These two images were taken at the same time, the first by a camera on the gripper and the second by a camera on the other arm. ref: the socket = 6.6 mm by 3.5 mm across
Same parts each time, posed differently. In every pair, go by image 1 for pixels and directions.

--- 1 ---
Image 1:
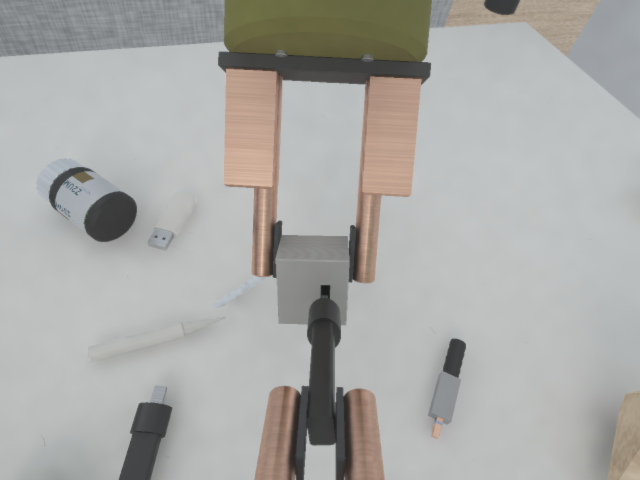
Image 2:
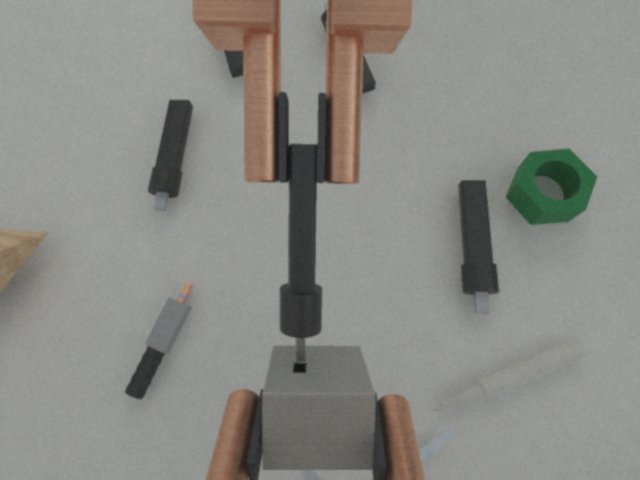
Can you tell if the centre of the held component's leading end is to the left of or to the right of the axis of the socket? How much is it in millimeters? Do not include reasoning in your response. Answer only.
0 mm

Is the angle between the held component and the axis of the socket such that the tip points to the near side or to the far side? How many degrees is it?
0.4° to the far side

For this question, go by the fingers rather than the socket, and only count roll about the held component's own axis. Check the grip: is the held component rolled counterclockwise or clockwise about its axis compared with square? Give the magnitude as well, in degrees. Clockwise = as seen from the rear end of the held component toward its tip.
5.8° counterclockwise

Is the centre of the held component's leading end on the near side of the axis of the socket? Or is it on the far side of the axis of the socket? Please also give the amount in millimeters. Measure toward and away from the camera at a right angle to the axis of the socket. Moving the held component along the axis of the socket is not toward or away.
3 mm to the far side

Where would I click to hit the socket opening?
(325, 292)

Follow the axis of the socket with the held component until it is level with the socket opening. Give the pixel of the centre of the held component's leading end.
(325, 298)

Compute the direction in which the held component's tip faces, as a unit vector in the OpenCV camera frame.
[0.03, -0.46, 0.89]

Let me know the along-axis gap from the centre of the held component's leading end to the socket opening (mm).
2

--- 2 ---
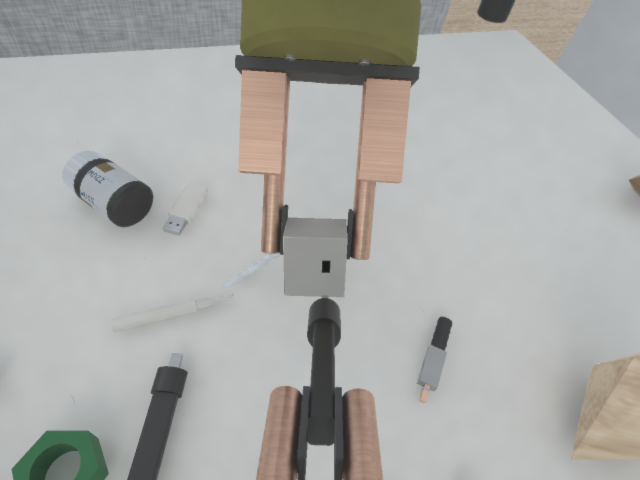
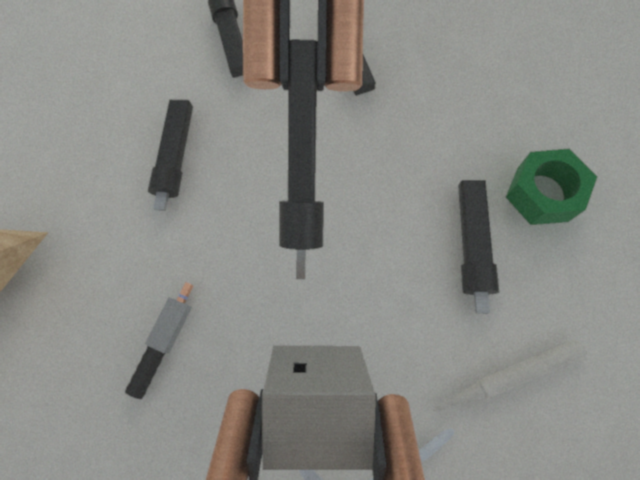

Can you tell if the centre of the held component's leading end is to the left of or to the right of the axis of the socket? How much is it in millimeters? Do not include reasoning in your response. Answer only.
0 mm

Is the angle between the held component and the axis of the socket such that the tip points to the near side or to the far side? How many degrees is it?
0.0°

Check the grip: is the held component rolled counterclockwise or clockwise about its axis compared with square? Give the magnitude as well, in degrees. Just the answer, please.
0.0°

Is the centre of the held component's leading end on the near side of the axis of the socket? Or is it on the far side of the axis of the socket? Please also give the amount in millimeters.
0 mm

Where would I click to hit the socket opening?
(326, 266)

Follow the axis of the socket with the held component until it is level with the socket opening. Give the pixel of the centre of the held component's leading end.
(326, 266)

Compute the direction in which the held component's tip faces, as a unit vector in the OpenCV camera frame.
[0.03, -0.46, 0.89]

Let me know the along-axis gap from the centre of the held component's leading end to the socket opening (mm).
29

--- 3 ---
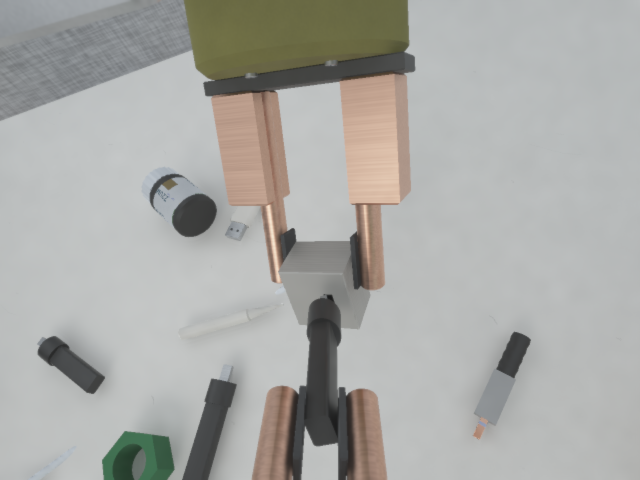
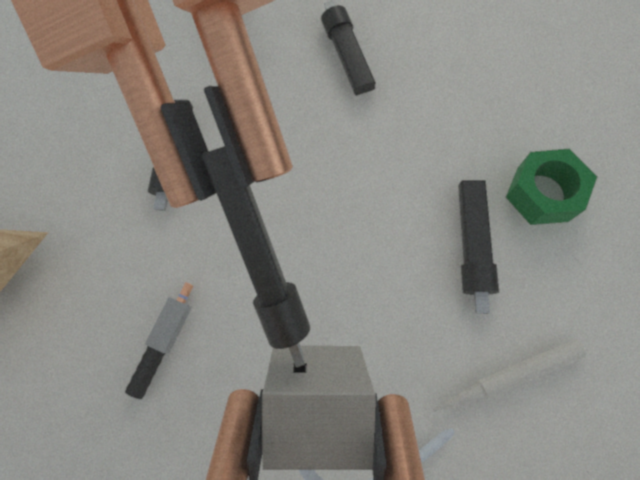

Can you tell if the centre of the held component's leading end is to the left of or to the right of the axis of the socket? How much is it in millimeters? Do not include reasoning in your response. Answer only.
2 mm left

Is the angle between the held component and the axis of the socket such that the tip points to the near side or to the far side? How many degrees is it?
16.4° to the far side

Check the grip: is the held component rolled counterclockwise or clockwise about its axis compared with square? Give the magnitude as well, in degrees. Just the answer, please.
17.4° counterclockwise

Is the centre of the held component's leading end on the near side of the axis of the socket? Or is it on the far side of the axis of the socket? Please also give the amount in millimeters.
3 mm to the near side

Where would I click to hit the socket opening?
(329, 300)

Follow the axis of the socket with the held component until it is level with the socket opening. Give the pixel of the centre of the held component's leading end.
(327, 294)

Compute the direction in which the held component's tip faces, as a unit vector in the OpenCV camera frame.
[0.03, -0.46, 0.89]

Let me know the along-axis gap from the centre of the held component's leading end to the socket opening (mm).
4
